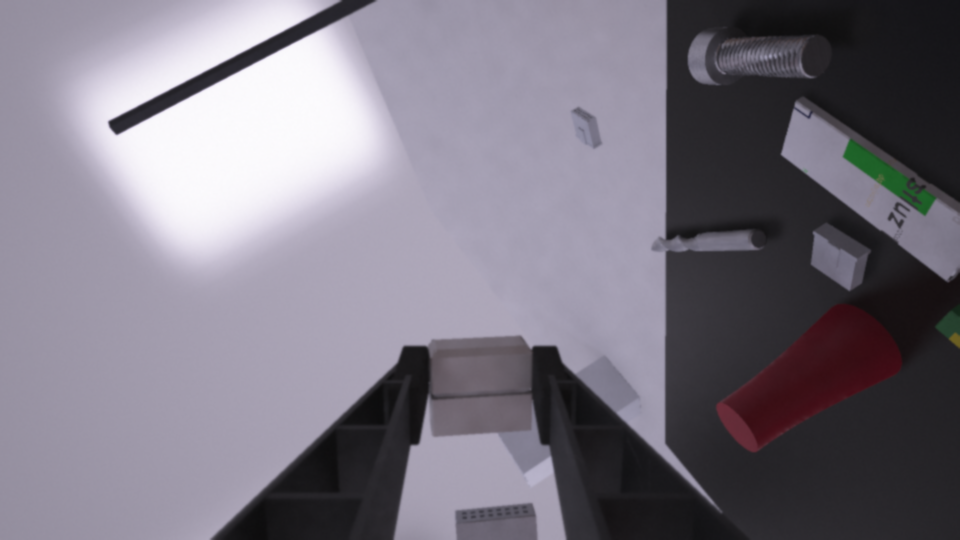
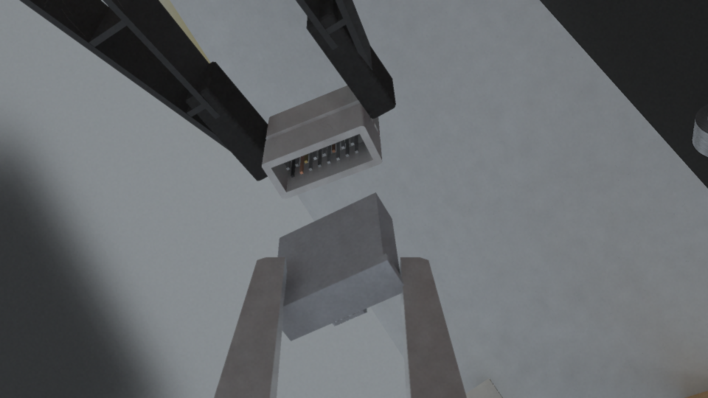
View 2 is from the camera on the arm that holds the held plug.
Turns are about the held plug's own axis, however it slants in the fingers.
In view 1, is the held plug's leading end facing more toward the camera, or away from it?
toward
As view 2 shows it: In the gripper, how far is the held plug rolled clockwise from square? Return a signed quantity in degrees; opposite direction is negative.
-28
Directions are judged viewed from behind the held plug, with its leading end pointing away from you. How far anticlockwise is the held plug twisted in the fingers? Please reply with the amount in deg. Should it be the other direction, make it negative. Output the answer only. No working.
28
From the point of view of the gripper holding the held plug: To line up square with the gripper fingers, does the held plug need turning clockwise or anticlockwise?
clockwise
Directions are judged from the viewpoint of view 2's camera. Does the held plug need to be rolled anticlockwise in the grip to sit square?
no
